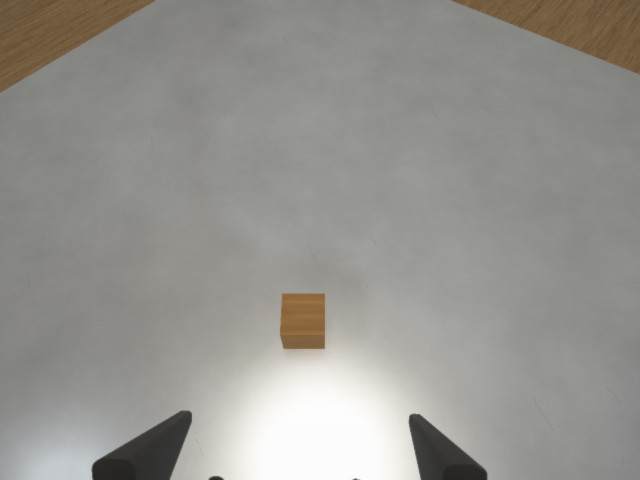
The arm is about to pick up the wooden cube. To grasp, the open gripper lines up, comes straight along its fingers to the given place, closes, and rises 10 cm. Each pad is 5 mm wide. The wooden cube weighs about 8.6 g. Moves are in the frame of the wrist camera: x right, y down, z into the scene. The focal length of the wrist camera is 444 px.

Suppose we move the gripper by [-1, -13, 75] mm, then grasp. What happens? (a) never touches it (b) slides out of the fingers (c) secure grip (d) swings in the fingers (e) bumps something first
a

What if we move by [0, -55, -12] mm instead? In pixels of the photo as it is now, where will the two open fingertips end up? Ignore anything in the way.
[182, 266] and [415, 268]

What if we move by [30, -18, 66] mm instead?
[288, 330] and [442, 332]
